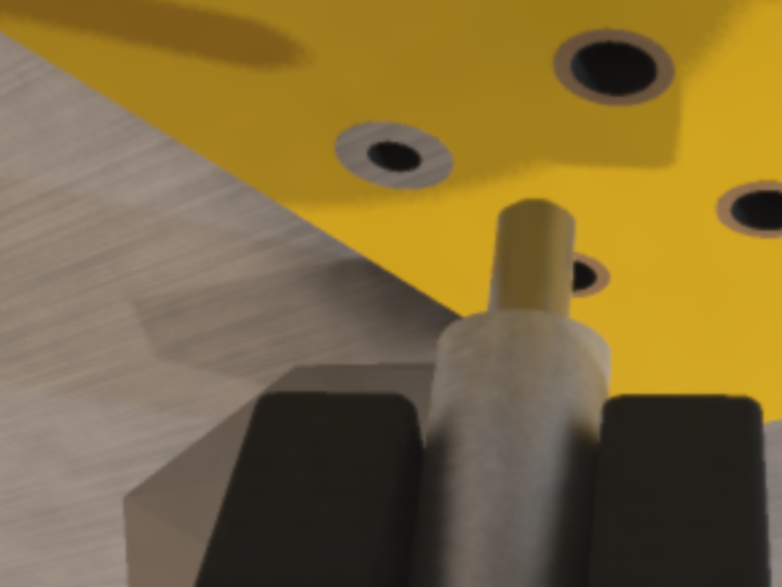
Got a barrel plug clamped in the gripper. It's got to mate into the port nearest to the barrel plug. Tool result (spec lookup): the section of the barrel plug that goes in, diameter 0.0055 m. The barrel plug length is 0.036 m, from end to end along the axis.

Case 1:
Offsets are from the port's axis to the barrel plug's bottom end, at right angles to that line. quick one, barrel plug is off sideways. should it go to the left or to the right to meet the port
to the right
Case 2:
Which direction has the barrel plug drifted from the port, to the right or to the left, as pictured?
It has drifted to the left.
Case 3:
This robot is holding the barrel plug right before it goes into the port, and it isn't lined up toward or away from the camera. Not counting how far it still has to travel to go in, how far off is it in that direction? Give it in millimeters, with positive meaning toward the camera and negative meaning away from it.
-5 mm
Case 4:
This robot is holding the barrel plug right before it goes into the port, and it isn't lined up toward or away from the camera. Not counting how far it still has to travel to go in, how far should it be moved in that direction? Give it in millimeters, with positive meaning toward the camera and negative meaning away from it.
+5 mm
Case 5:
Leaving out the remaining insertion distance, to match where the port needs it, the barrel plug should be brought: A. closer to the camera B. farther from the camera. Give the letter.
A
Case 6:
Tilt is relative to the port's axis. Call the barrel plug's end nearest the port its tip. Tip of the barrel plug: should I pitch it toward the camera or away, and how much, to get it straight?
Toward, 2°
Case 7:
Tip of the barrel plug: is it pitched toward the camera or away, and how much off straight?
Away, 2°
